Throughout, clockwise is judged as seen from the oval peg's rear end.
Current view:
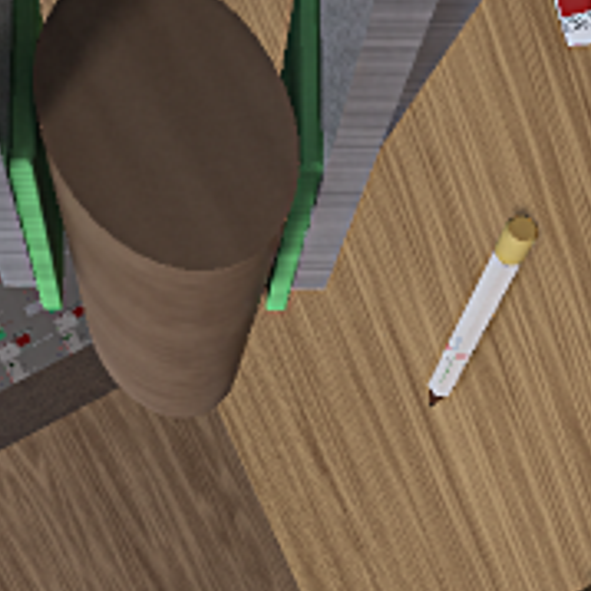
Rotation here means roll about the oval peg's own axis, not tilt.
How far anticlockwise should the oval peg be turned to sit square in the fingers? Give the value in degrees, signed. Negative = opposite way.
-30
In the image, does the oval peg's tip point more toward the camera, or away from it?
Away
